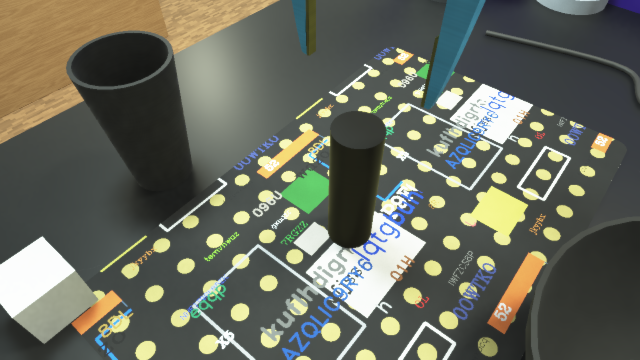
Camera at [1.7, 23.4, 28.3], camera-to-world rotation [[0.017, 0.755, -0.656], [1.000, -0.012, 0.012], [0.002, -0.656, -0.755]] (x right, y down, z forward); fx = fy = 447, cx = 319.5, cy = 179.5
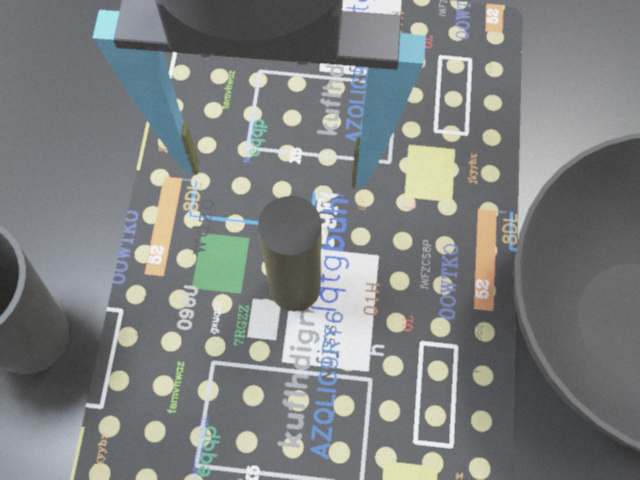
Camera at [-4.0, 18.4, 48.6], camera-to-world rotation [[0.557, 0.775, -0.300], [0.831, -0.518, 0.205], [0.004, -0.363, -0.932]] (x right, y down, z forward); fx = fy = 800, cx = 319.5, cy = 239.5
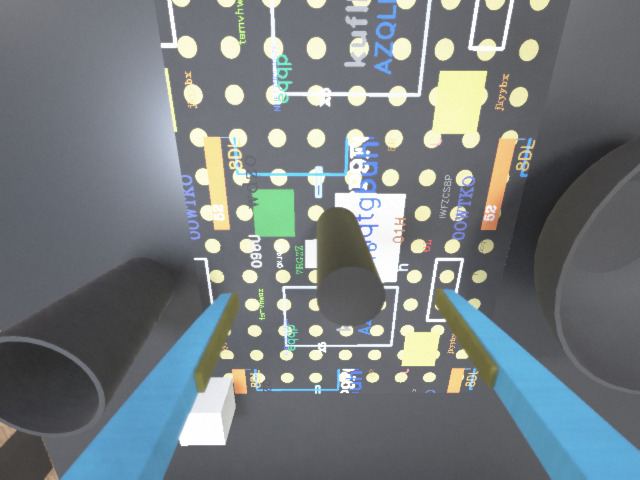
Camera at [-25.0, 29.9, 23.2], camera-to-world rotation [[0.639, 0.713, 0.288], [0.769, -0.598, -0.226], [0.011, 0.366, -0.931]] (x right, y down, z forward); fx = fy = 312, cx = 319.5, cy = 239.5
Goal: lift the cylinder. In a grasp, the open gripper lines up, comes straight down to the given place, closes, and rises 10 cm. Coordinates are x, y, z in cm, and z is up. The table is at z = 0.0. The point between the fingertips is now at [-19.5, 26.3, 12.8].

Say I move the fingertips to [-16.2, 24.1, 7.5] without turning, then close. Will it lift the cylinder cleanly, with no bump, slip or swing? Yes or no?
No

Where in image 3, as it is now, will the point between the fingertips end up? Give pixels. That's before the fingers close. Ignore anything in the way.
[337, 307]
